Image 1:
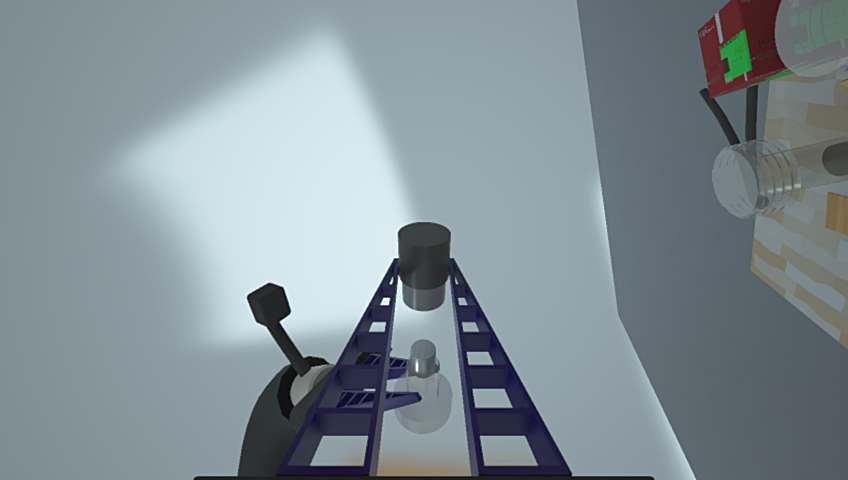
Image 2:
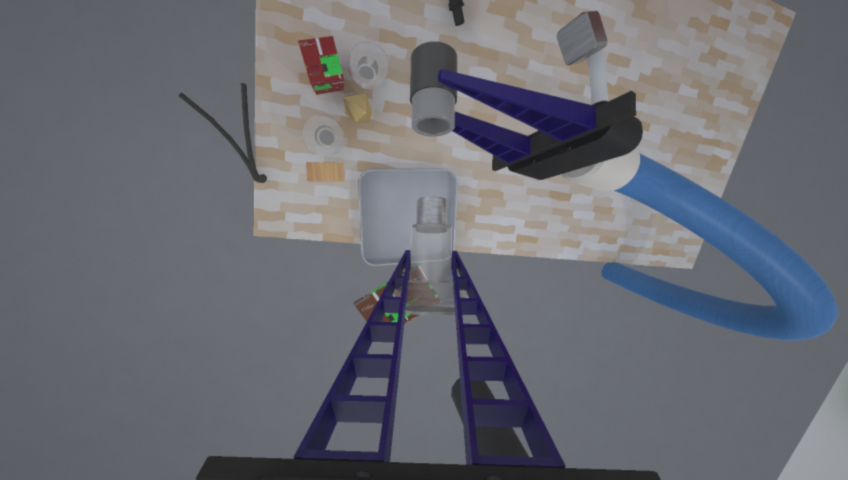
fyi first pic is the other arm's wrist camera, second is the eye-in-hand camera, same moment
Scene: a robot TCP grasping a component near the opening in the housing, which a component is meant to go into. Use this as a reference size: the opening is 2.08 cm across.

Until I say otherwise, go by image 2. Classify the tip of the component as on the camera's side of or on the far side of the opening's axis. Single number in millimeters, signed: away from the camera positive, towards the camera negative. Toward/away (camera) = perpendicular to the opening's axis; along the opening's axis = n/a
0.0
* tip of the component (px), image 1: (423, 348)
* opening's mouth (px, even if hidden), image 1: (423, 297)
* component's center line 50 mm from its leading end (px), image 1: (422, 392)
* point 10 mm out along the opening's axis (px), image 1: (423, 309)
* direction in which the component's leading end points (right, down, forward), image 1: [0.01, -0.88, -0.48]
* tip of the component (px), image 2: (431, 200)
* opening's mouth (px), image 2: (433, 127)
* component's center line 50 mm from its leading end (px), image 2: (430, 282)
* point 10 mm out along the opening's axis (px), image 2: (432, 142)
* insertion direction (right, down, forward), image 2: [0.02, -0.99, 0.11]
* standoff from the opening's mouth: 46.9 mm
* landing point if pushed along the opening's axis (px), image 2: (433, 127)
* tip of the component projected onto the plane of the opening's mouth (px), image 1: (423, 297)
